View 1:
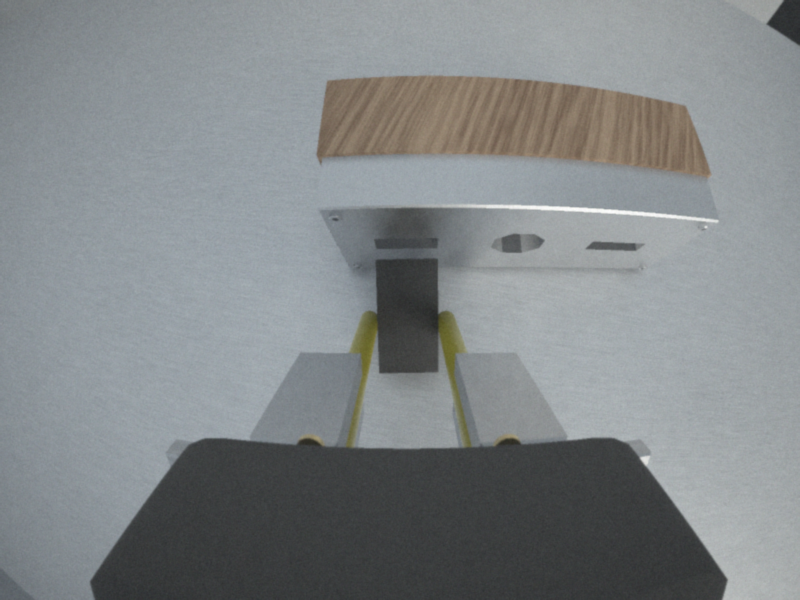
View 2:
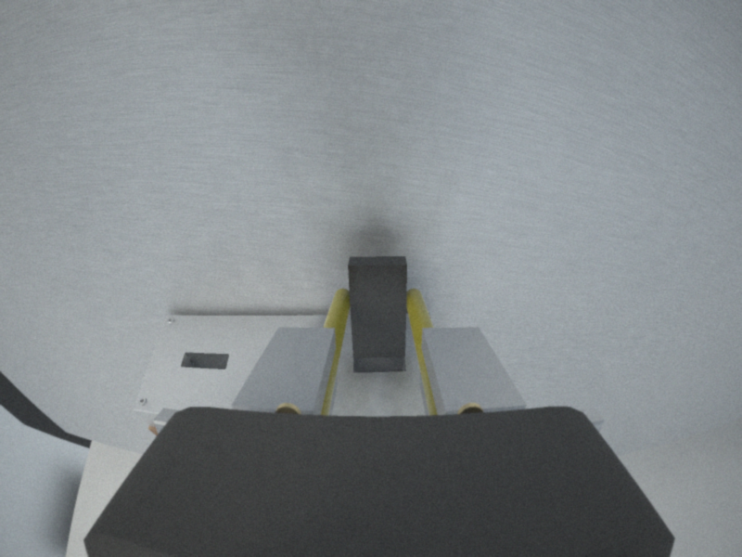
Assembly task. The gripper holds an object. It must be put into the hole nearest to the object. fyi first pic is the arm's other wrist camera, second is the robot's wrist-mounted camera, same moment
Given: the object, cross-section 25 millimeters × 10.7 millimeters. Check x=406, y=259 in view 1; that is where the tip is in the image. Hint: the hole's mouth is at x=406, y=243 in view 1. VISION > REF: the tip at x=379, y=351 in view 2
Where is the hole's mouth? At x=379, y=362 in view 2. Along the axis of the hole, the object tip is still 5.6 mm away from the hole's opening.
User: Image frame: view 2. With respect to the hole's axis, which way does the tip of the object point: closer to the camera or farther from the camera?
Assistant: Closer

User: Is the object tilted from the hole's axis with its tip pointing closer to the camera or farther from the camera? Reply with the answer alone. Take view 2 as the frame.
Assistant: Closer

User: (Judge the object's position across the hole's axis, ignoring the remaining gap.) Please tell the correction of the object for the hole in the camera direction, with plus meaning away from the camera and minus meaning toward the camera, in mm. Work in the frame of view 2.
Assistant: -3.0 mm

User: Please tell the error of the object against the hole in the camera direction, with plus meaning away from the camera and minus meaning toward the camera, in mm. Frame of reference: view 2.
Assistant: +3.0 mm

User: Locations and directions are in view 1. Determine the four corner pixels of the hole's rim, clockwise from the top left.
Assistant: x=373, y=238, x=438, y=238, x=437, y=248, x=376, y=249

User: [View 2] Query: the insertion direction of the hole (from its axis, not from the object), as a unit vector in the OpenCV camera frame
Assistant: [0.00, 0.71, 0.71]

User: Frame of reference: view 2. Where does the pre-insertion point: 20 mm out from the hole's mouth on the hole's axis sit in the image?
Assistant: x=379, y=339

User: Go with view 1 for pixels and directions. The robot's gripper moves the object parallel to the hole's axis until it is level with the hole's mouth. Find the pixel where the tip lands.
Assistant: x=406, y=246

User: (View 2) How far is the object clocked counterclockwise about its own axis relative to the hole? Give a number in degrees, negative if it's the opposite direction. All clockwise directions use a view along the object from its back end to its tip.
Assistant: -1.8

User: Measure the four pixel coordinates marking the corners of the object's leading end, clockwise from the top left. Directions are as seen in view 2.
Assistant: x=354, y=345, x=404, y=344, x=405, y=357, x=353, y=357

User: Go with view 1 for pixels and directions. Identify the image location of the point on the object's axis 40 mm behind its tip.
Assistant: x=408, y=352

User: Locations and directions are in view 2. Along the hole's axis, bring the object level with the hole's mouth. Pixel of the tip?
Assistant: x=379, y=357

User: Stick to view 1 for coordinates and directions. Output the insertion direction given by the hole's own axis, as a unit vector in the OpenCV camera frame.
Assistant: [0.00, -0.97, 0.24]

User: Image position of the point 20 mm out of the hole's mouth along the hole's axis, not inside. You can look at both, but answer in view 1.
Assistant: x=406, y=290
